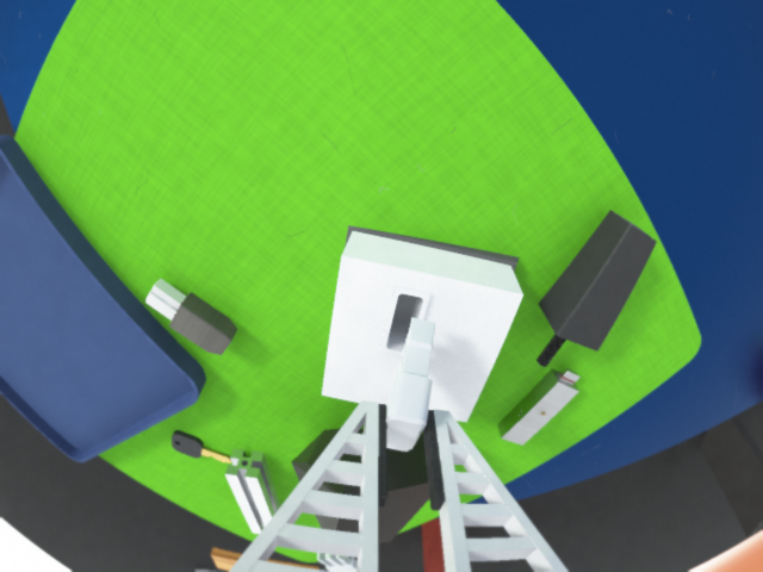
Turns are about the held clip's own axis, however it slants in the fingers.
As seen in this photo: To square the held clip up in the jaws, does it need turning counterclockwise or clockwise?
clockwise
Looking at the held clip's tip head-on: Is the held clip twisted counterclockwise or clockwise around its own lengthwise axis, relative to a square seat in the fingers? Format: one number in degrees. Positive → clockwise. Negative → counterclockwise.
4
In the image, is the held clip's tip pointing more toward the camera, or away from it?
away
